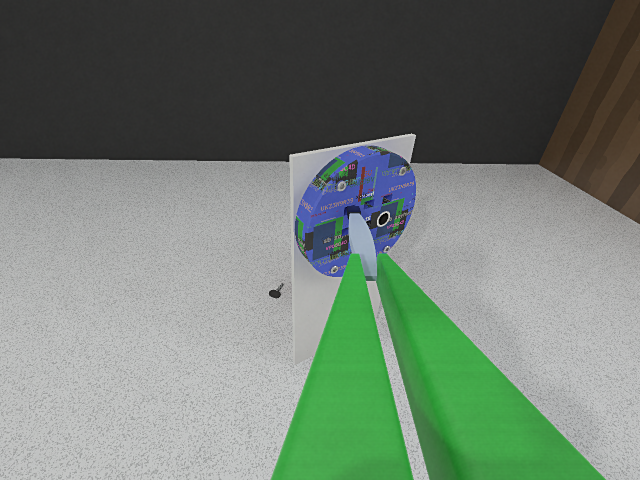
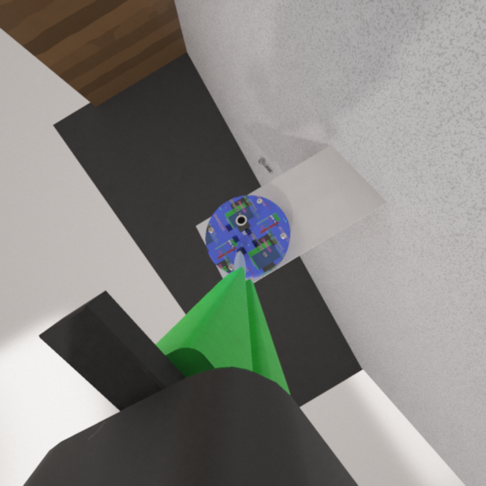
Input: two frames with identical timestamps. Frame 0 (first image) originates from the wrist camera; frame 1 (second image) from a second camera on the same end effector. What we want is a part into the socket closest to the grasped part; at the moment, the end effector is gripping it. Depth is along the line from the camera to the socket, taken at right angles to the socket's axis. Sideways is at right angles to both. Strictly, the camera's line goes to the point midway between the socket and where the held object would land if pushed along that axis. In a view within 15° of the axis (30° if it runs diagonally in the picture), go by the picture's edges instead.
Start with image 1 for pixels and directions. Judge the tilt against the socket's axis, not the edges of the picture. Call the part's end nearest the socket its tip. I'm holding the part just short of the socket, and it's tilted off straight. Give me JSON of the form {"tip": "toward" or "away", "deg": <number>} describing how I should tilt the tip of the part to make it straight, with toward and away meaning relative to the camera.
{"tip": "toward", "deg": 31}

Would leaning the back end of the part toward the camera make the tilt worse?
Yes

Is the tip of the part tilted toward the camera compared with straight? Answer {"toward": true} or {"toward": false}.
{"toward": false}

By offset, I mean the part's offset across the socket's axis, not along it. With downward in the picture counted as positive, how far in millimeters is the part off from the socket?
-2 mm

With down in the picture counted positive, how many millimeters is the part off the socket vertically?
-2 mm
